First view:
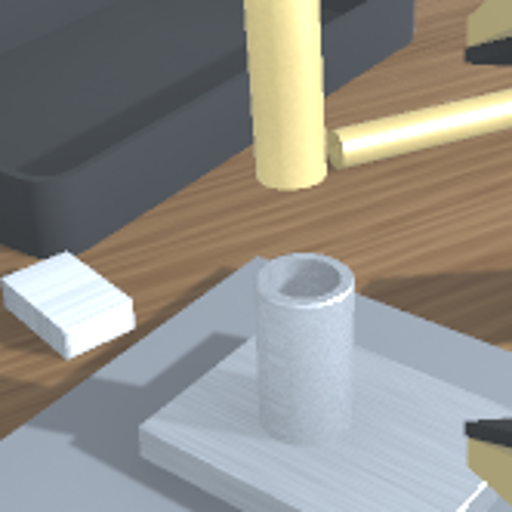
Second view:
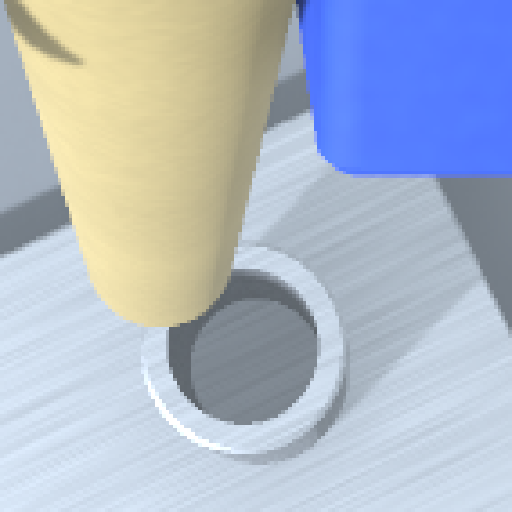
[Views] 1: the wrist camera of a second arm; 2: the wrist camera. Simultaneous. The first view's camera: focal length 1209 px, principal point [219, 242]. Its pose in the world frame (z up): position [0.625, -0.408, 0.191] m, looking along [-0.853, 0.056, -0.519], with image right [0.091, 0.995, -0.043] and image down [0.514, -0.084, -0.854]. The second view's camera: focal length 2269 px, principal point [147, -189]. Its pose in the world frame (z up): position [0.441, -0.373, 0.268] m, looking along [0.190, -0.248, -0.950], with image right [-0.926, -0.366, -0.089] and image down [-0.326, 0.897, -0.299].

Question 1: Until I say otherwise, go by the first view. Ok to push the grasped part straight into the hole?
No. Swing the grasped part's top 2 deg right and 4 deg to the near side, pivoting on its leading end. Shift the grasped part 1.9 mm right and 6.6 mm to the far side. Then slide it straight in.
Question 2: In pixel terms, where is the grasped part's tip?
[291, 174]
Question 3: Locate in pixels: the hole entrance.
[304, 277]
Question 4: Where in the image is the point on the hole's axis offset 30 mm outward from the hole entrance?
[303, 117]
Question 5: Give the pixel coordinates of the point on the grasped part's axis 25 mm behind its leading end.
[282, 17]
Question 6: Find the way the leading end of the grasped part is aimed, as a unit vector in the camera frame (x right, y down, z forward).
[0.08, 0.89, 0.46]
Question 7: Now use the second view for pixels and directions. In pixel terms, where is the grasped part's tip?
[159, 250]
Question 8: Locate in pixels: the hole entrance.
[242, 345]
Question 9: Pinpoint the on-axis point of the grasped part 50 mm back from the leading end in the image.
[155, 134]
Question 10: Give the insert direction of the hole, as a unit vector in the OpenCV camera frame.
[0.09, 0.30, 0.95]
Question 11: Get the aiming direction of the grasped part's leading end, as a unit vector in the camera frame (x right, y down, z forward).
[0.01, 0.30, 0.95]
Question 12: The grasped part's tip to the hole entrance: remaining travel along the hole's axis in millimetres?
23.4 mm
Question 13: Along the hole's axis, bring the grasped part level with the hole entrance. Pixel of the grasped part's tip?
[183, 284]
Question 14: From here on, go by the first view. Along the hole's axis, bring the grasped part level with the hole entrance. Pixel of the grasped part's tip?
[293, 300]
